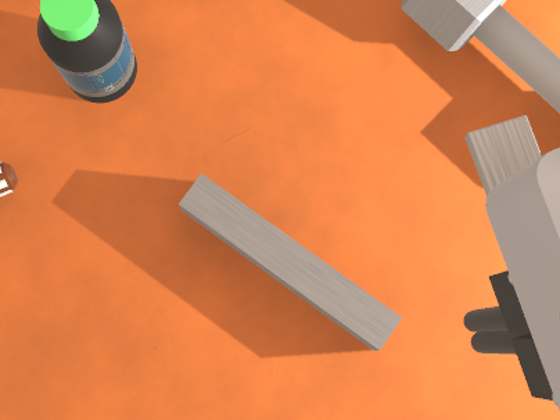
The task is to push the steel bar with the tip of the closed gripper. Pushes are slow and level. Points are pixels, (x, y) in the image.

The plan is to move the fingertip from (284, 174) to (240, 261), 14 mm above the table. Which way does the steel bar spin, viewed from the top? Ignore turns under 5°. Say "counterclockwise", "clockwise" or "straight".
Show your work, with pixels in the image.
In the image, it goes mostly down.
The center of mass is at (287, 262).
The push's line passes left of the center of mass.
Pushing down, left of the center of mass, turns it counterclockwise.
Answer: counterclockwise
